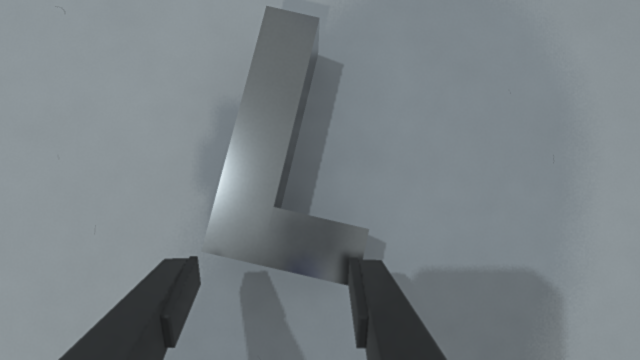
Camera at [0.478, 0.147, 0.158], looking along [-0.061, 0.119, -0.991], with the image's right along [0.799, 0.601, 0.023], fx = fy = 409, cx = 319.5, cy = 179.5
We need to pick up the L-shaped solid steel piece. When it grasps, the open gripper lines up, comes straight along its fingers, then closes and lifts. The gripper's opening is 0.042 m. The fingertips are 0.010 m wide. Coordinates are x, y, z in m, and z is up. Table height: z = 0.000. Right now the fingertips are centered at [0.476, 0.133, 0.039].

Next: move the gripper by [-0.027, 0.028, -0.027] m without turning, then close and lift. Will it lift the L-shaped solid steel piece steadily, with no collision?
Yes

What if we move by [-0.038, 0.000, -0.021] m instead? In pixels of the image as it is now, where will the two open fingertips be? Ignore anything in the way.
[127, 195] and [252, 196]

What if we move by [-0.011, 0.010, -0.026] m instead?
[215, 220] and [335, 221]

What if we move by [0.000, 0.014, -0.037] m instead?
[249, 232] and [360, 233]

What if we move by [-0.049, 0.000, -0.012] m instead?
[89, 171] and [221, 173]

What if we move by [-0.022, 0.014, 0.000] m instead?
[172, 183] and [317, 184]
